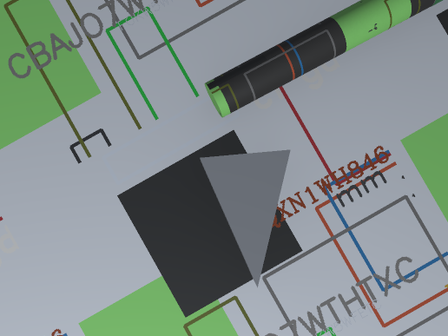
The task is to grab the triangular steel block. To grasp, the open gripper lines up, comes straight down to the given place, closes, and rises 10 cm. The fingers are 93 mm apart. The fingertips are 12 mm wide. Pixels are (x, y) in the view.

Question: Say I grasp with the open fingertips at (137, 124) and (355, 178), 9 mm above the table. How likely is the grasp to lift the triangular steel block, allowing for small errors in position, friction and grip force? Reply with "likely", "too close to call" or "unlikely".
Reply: too close to call
